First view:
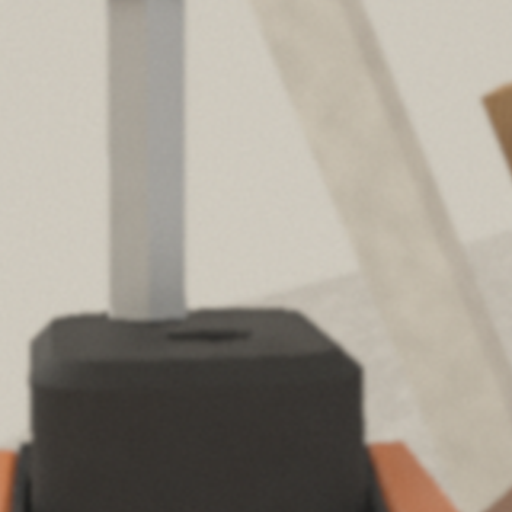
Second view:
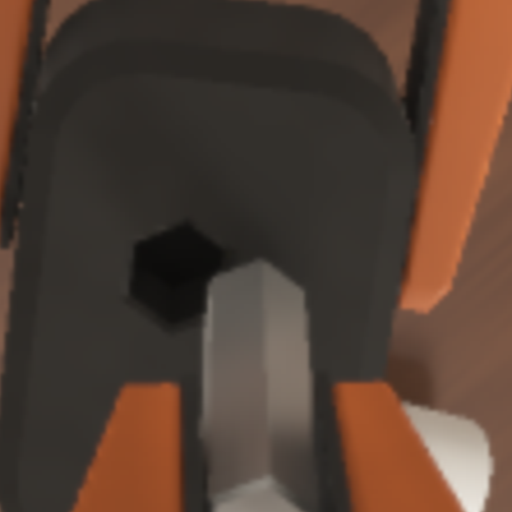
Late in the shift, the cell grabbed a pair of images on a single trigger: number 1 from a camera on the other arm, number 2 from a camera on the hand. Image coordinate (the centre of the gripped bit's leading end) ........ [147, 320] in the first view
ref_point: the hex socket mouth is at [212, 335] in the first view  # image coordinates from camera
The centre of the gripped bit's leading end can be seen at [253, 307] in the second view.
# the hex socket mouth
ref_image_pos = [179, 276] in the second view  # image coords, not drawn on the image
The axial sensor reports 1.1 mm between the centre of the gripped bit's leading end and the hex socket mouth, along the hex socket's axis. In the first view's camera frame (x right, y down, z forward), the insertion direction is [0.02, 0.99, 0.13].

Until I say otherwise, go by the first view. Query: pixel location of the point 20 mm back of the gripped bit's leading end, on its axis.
[145, 51]
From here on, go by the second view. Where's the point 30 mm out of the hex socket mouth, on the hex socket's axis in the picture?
[180, 457]
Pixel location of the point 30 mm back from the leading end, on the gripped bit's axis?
[258, 493]
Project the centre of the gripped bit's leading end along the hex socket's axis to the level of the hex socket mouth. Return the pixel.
[253, 301]
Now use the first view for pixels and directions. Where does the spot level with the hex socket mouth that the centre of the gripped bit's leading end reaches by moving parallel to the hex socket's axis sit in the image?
[148, 335]
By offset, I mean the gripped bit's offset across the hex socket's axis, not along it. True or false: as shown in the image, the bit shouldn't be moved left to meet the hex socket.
True
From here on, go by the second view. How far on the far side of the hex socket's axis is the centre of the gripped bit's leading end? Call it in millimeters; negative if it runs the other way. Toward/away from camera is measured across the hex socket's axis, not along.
1.8
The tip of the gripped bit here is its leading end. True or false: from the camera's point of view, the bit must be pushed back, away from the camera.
False
